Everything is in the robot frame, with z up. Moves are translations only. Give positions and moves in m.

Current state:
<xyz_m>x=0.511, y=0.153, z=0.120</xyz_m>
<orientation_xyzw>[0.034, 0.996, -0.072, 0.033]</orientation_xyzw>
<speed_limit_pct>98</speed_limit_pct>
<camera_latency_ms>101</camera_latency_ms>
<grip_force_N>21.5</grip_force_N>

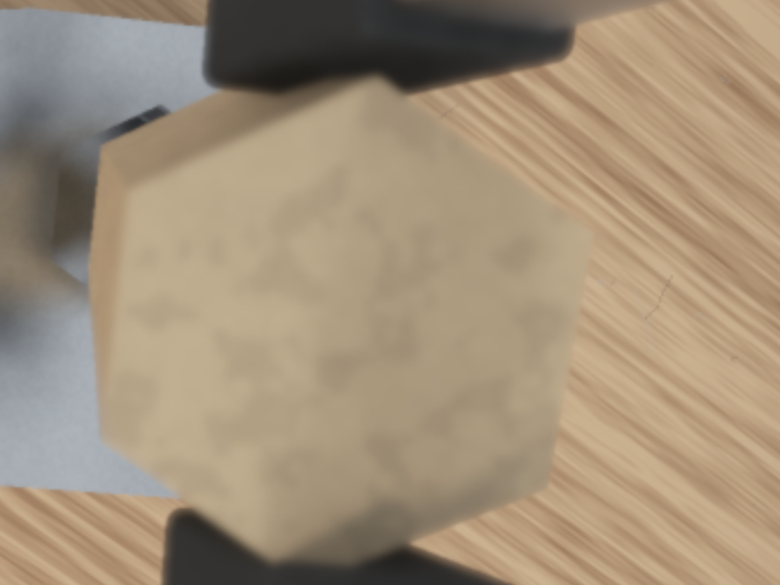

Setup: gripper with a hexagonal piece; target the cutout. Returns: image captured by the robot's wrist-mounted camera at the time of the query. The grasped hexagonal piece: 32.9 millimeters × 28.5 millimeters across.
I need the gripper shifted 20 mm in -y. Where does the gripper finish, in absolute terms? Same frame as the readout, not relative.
x=0.511, y=0.133, z=0.120
